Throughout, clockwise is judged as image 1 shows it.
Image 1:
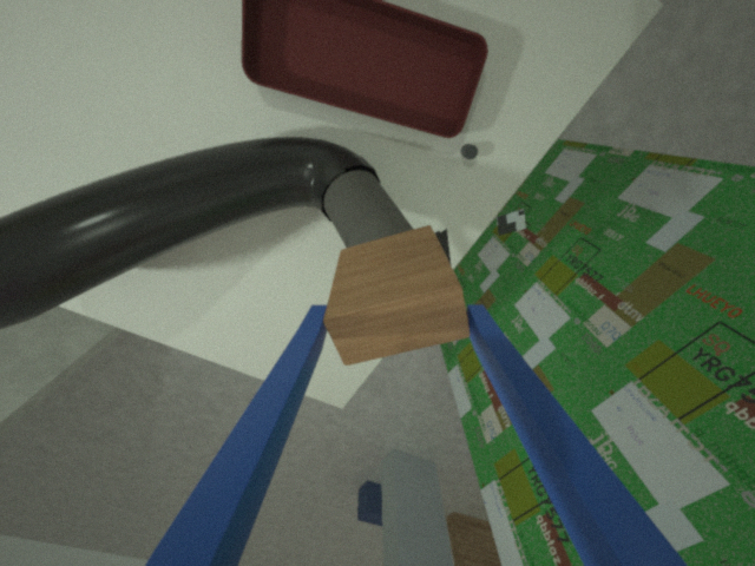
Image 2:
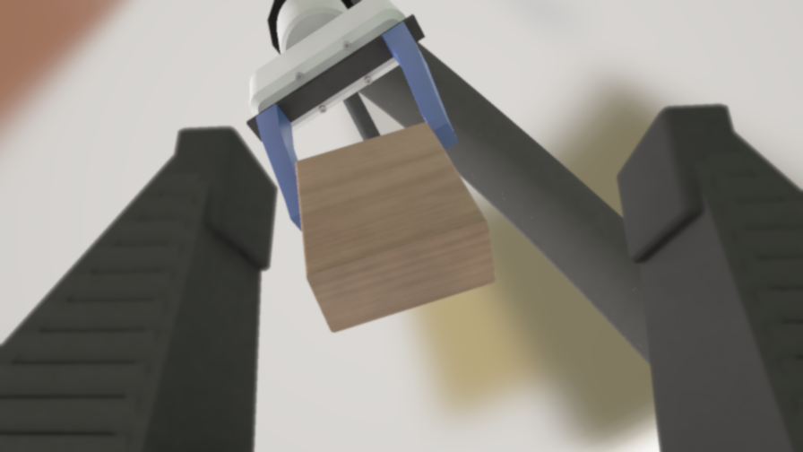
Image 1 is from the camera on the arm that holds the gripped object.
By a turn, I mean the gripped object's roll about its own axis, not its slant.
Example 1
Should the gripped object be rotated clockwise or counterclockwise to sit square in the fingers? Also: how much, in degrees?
Clockwise, 16°
